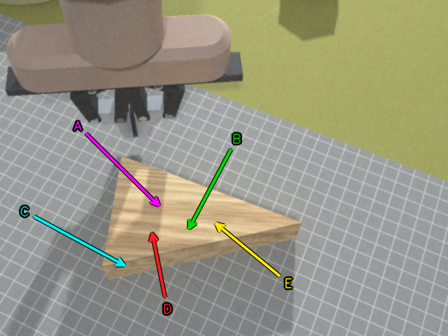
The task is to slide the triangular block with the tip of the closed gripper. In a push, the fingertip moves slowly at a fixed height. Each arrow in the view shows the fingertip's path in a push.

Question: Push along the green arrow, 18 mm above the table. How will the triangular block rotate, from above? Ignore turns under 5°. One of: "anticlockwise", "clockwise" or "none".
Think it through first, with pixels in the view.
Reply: The push goes from [230, 149] to [189, 228].
In the view, it goes mostly down.
The center of mass is at [175, 221]. Projected to the push's height, it's at [175, 216].
The push's line passes right of the center of mass.
Pushing down, right of the center of mass, turns it clockwise.
Answer: clockwise
